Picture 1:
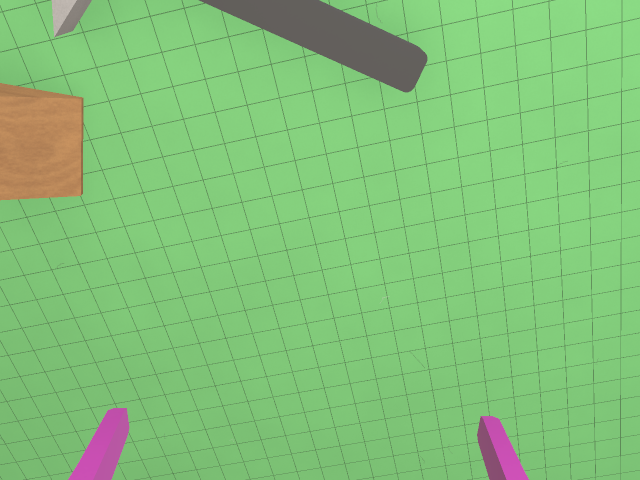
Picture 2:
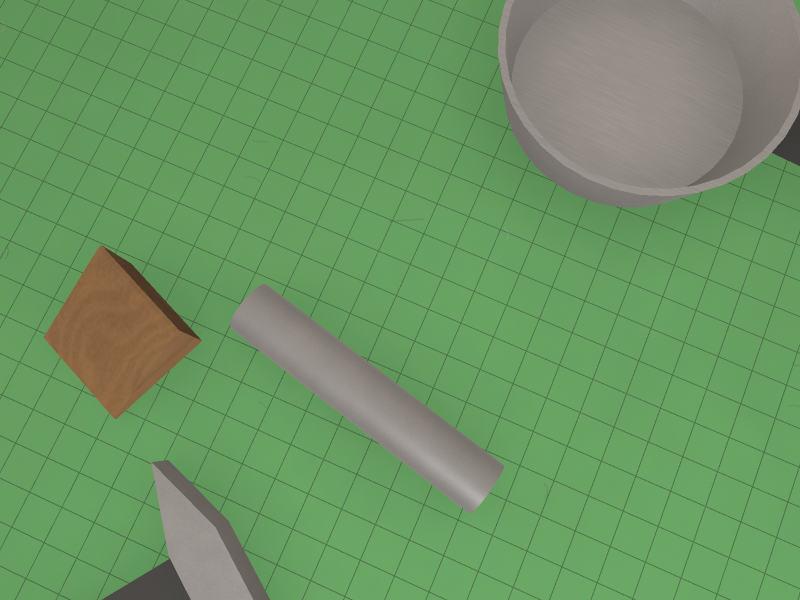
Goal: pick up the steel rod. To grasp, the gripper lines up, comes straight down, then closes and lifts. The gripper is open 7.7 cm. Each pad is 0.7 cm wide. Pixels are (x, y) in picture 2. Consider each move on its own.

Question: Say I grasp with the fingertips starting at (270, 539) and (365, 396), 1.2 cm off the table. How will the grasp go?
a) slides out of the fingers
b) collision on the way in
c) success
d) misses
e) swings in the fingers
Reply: b

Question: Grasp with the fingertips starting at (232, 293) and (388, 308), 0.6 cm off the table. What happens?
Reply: It slips out as the fingers close.

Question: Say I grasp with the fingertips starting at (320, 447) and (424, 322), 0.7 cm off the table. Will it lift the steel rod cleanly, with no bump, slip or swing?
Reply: Yes.

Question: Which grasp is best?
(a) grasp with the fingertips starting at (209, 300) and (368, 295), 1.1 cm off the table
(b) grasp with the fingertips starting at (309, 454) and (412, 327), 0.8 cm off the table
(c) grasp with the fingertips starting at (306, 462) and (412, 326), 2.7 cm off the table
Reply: (b)

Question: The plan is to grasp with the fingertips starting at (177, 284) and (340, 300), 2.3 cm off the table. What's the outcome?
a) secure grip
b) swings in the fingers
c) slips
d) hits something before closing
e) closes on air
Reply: c

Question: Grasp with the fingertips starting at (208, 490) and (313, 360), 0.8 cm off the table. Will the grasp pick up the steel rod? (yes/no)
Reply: no

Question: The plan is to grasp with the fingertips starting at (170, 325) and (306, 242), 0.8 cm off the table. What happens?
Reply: A finger hits the wooden wedge on the way in.
